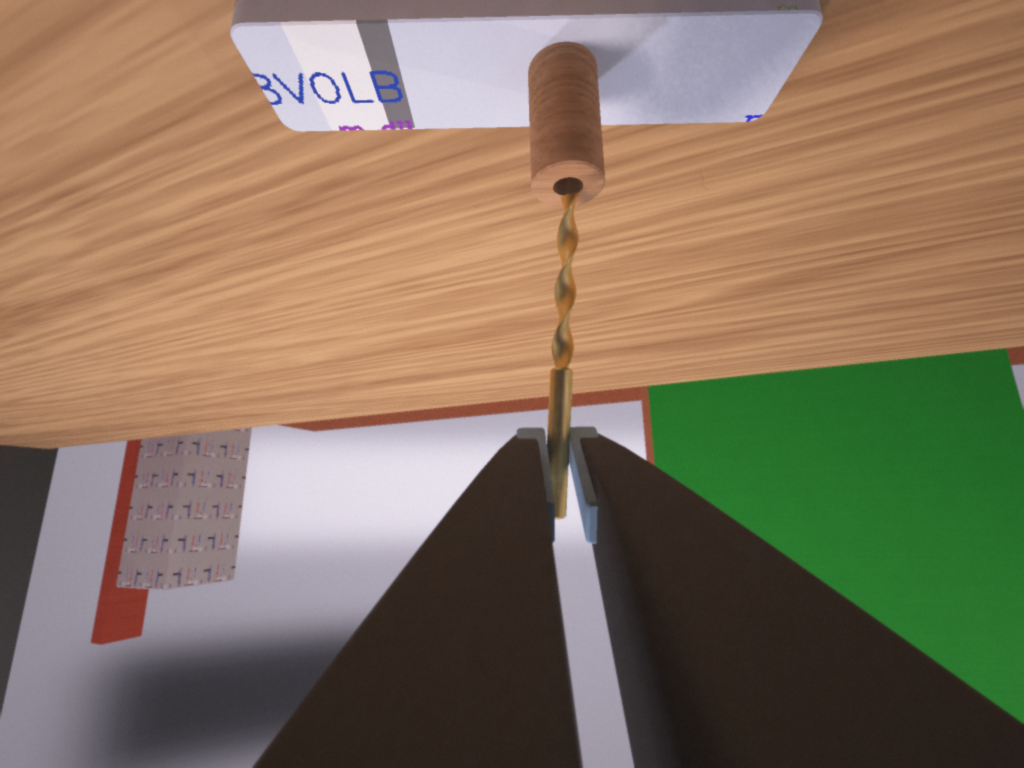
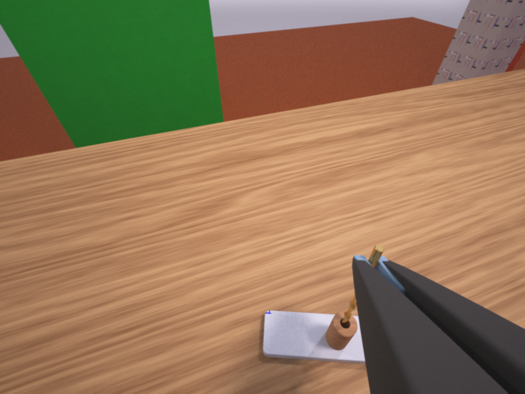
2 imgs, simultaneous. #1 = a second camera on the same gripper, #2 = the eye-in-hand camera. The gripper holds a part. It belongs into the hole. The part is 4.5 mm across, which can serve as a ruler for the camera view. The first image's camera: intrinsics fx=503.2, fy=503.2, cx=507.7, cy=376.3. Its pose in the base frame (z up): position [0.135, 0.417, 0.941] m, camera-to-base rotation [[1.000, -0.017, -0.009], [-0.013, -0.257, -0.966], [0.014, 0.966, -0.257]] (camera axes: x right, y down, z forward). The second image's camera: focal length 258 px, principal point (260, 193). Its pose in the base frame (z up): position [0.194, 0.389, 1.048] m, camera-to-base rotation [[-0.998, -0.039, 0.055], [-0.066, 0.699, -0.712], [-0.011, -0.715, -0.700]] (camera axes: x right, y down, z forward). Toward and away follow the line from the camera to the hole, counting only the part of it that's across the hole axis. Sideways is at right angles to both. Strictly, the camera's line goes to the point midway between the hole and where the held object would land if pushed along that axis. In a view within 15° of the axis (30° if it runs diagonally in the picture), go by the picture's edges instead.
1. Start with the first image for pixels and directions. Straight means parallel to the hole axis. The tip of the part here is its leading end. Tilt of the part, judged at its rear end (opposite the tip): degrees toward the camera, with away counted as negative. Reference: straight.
-9°
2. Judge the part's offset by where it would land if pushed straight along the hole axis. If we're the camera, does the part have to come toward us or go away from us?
toward us
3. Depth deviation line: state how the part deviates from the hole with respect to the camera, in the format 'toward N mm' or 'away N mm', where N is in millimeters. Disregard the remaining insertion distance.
away 1.2 mm
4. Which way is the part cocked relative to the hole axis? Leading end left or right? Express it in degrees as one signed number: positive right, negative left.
5
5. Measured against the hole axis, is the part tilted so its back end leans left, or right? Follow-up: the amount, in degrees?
Left, 5°
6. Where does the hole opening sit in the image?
(568, 186)
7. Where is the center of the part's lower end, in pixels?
(569, 196)
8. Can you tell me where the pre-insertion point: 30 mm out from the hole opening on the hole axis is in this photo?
(575, 325)
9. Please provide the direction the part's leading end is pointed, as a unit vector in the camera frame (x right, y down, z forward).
[0.06, -0.99, 0.09]
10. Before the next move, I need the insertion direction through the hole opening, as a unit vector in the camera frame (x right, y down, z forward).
[-0.01, -0.97, 0.26]
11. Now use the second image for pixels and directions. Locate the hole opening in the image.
(345, 323)
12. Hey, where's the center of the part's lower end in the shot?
(344, 320)
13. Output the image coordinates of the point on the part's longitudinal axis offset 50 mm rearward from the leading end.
(370, 267)
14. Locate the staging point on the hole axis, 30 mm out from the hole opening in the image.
(357, 303)
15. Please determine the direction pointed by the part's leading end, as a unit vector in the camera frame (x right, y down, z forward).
[-0.07, 0.82, 0.57]
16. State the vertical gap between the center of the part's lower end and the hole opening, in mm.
1.4 mm
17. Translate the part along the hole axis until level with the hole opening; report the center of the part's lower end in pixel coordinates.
(344, 321)
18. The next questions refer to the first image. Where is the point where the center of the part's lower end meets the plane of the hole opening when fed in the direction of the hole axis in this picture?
(569, 190)
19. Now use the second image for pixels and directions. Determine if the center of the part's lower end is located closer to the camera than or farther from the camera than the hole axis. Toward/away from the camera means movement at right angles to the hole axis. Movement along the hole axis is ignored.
Farther
